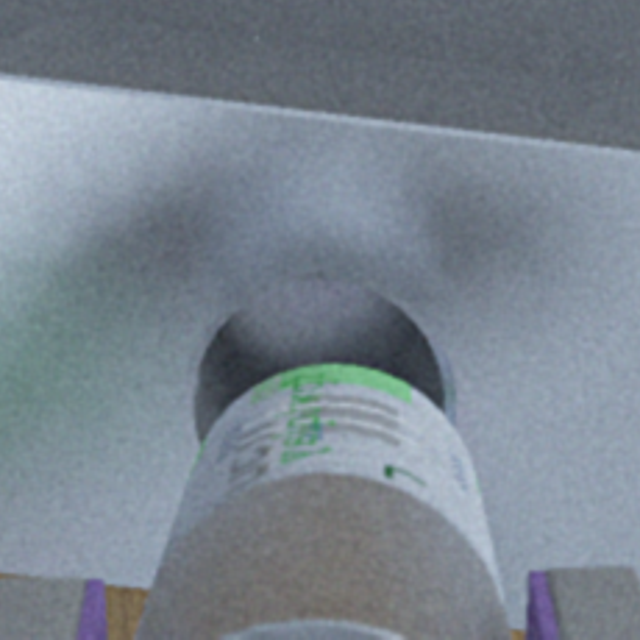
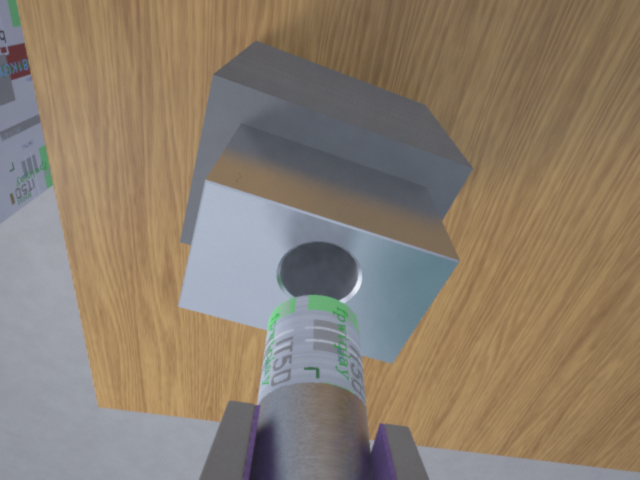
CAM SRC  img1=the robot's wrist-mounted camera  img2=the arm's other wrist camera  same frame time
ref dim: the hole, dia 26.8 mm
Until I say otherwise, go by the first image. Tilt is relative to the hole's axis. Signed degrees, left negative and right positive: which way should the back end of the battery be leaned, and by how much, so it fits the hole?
+2°

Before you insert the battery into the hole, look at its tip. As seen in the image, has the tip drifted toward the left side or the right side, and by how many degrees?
The right side, 2 degrees

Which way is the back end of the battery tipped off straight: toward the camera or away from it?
The back end is tipped toward the camera.

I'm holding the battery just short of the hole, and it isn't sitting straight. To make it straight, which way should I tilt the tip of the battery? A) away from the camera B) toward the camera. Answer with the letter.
B
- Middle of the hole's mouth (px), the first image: (319, 408)
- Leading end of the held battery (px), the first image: (333, 510)
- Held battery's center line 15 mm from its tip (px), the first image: (329, 583)
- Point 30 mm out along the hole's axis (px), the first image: (321, 542)
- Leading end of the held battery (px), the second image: (313, 326)
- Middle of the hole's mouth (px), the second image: (319, 276)
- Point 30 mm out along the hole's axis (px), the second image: (316, 343)
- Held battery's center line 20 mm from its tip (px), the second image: (312, 387)
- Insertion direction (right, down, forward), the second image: [0.02, -0.53, 0.85]
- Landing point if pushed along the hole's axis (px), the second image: (316, 276)
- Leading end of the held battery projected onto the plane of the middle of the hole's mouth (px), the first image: (329, 408)

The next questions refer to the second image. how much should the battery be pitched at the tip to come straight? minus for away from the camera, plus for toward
-4°

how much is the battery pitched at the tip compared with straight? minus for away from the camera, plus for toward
+4°
